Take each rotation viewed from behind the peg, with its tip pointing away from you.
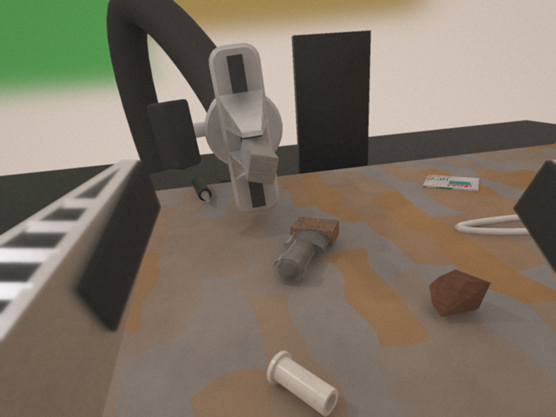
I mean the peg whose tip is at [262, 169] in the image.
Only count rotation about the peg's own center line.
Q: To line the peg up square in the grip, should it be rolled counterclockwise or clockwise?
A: clockwise
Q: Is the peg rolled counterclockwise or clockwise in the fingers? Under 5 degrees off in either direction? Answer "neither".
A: counterclockwise
